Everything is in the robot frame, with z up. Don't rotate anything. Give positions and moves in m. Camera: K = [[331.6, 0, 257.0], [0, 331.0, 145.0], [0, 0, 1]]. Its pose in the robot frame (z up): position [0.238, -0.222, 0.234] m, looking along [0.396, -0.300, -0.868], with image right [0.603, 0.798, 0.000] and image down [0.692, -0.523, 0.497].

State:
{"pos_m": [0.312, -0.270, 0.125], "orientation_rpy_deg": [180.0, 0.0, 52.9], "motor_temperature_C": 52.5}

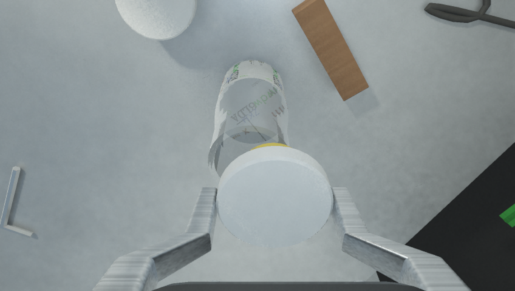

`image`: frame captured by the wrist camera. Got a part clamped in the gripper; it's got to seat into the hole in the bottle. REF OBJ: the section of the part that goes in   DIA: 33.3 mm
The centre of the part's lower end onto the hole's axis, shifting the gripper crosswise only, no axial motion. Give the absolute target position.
[0.305, -0.278, 0.125]
